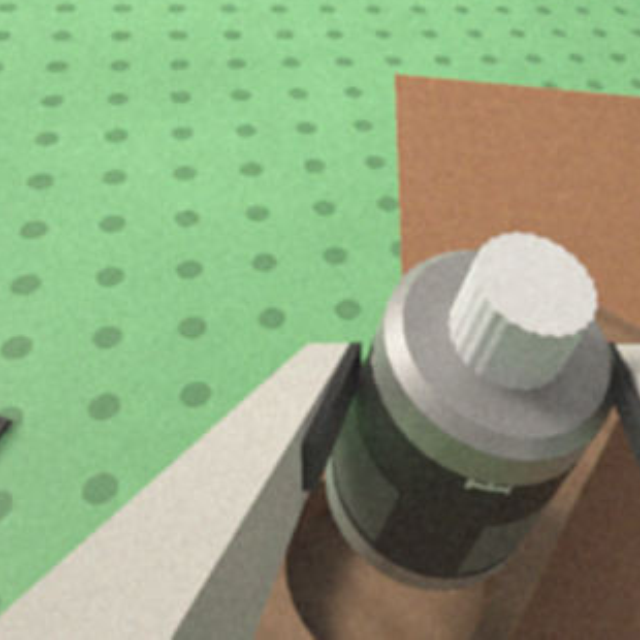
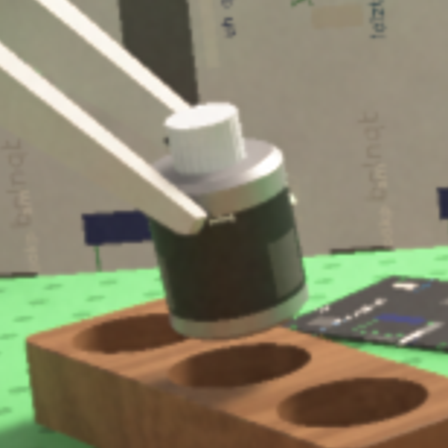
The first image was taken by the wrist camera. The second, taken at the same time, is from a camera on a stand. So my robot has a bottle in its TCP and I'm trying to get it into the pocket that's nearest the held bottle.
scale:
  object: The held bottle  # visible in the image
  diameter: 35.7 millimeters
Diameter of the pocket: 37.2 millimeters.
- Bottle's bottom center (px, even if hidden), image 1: (426, 485)
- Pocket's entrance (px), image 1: (392, 553)
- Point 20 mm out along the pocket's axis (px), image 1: (407, 489)
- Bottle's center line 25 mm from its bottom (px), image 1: (471, 401)
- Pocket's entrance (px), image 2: (239, 365)
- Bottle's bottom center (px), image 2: (241, 314)
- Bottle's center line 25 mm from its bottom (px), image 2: (222, 223)
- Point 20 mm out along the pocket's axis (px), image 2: (231, 290)
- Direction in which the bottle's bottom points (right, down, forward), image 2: [0.14, 0.94, 0.31]
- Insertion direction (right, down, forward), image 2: [0.08, 0.98, 0.18]
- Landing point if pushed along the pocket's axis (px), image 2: (247, 369)
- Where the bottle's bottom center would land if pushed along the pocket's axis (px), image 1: (414, 531)

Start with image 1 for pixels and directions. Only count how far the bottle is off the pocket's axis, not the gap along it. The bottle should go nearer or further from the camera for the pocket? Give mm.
Nearer, 4.9 mm.

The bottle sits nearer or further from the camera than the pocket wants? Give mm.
Further, 4.9 mm.

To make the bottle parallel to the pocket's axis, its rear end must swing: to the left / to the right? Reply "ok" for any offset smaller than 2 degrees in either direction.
Left

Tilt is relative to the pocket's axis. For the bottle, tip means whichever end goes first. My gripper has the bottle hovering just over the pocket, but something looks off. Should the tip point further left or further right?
Further right.

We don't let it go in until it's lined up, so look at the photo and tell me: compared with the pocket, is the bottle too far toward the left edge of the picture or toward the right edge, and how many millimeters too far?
Toward the right edge, 2.9 mm

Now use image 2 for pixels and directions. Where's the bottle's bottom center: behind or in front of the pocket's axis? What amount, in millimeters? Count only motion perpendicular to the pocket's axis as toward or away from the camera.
5.3 mm in front

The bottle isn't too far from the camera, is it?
No, it isn't.
